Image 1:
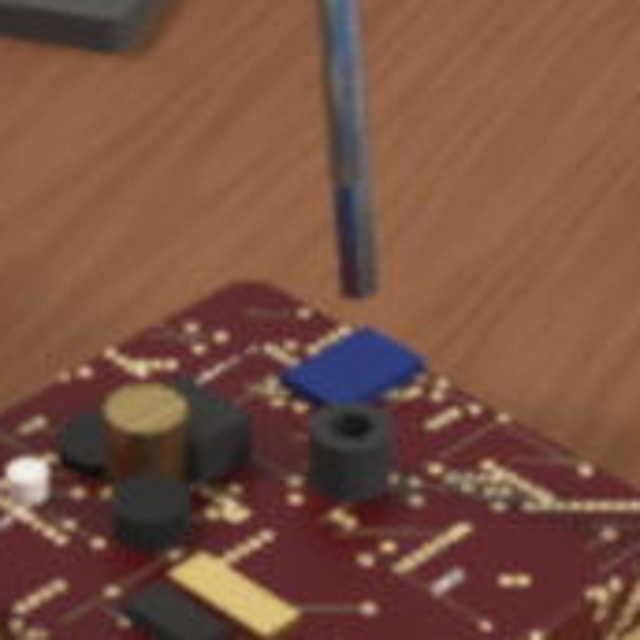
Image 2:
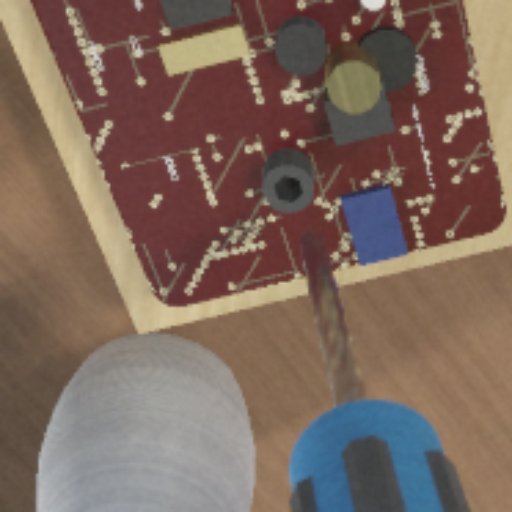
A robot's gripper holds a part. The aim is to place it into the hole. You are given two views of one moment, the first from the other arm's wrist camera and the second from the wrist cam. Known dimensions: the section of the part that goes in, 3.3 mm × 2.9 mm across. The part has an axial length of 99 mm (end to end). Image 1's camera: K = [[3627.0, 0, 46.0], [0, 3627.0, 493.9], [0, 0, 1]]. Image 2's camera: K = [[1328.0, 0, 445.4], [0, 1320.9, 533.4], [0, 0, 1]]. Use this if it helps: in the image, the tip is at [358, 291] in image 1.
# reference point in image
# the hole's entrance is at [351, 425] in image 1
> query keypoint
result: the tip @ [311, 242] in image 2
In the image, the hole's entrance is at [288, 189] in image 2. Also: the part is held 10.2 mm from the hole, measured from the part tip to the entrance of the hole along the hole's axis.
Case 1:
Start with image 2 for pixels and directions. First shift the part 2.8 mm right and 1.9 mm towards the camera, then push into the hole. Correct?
No. That move goes the wrong way. Tilt the part's back end 5° left and 3° away from the camera, pivoting on its tip. Roll it 12° counterclockwise, as seen from its back end. Move the part 2.8 mm left and 1.9 mm towards the camera. Then guide it straight in.
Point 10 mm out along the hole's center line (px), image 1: [355, 318]
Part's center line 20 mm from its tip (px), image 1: [342, 55]
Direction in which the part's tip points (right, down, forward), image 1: [0.11, 0.83, 0.55]
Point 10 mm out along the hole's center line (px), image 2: [288, 226]
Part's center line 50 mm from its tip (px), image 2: [369, 476]
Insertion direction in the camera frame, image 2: [-0.09, -0.64, 0.76]
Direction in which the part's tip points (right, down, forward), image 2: [-0.18, -0.60, 0.78]
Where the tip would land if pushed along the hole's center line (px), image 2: [310, 204]
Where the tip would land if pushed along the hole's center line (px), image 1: [354, 400]
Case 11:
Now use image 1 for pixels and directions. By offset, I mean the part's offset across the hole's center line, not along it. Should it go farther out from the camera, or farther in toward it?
Farther in toward the camera, 3.4 mm.
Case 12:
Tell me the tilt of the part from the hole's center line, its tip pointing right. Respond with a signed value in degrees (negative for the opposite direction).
+5
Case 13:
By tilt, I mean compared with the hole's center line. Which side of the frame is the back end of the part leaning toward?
Left
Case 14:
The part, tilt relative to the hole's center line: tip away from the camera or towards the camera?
Towards
